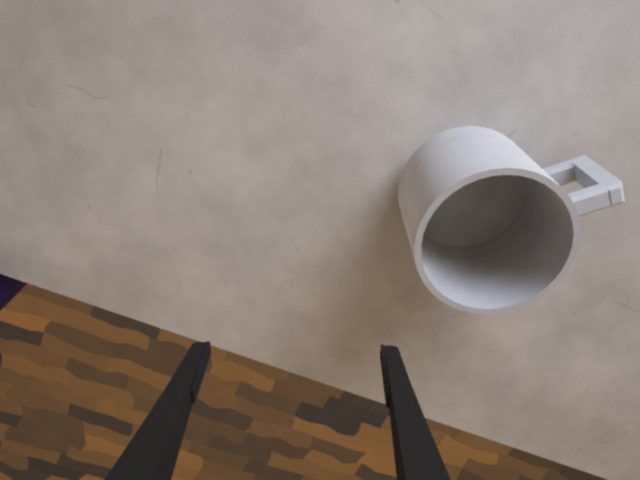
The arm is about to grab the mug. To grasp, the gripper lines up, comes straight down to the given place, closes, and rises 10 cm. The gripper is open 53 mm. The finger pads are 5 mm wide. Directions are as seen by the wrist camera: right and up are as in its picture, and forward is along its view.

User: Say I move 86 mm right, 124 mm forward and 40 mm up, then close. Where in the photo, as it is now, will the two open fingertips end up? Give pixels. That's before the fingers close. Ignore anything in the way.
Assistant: (414, 228) and (512, 229)

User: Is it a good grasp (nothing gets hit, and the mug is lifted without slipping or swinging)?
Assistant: No
